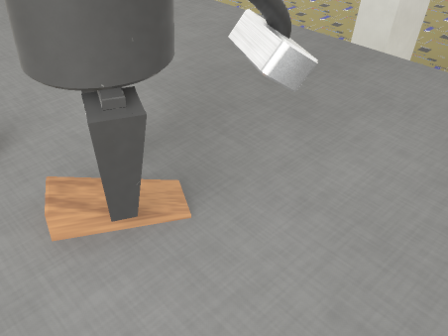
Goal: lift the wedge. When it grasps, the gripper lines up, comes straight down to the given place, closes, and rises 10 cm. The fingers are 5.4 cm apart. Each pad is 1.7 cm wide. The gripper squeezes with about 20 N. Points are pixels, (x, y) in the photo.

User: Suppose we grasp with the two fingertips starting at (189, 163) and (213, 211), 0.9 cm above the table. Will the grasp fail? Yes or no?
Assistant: Yes
